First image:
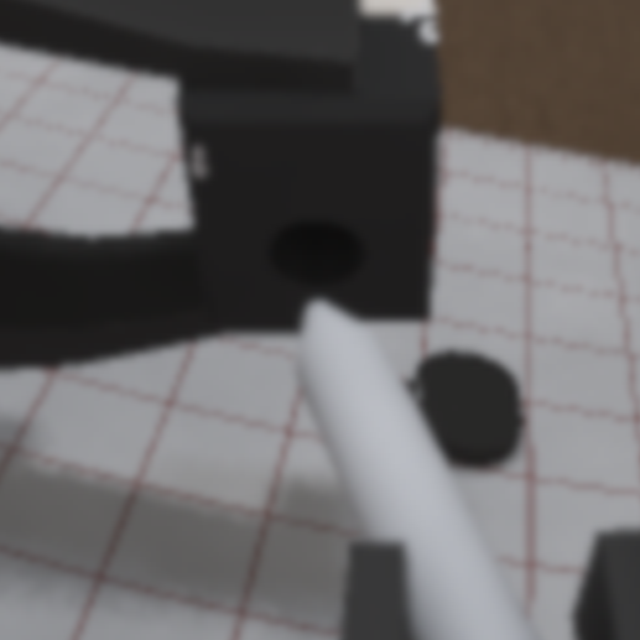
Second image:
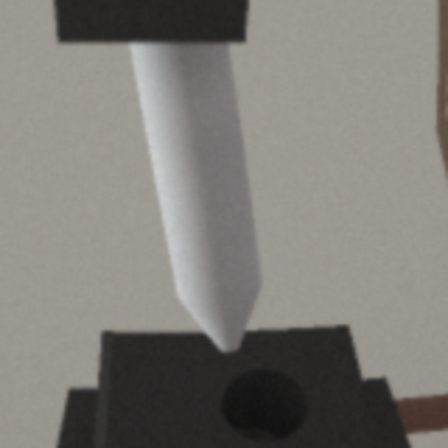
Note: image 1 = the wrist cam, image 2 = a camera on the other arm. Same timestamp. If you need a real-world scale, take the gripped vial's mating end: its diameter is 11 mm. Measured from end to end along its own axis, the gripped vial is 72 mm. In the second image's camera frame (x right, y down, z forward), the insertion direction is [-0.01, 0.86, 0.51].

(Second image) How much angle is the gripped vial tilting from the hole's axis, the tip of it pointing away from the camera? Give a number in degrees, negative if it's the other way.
-14
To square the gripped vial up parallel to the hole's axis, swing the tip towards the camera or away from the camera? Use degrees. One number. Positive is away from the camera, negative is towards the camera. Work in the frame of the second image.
14
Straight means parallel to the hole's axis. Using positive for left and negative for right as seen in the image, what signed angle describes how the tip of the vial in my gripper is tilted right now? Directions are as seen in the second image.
-14°
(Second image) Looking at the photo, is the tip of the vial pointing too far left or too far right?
It's pointing too far right.
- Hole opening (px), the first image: (316, 254)
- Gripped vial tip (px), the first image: (317, 310)
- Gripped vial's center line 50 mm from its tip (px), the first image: (465, 623)
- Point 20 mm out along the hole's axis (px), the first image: (314, 369)
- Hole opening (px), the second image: (264, 404)
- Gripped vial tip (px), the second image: (229, 345)
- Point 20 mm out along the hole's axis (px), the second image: (283, 329)
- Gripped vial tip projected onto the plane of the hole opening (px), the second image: (220, 403)
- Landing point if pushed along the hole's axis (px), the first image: (319, 219)
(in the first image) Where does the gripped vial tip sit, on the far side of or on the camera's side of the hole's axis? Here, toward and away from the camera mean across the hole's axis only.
Camera's side
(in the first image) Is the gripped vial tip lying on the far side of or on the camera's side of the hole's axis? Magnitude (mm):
Camera's side, 6.8 mm
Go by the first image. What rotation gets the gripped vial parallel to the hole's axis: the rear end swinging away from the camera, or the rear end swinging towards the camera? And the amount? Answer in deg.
Away, 11°
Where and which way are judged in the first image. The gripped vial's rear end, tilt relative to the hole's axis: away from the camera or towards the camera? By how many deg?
Towards, 11°
